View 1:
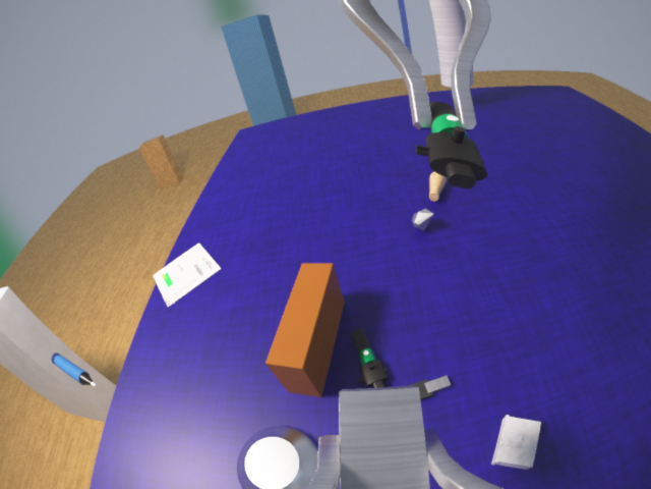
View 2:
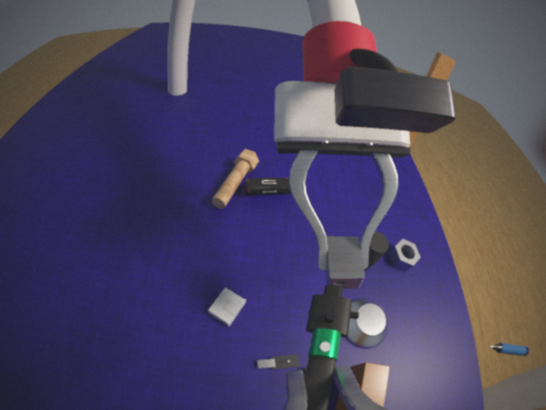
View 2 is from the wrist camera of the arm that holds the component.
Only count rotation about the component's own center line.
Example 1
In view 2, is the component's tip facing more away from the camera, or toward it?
away

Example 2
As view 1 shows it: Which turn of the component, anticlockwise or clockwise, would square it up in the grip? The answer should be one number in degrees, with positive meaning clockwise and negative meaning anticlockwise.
-3.0
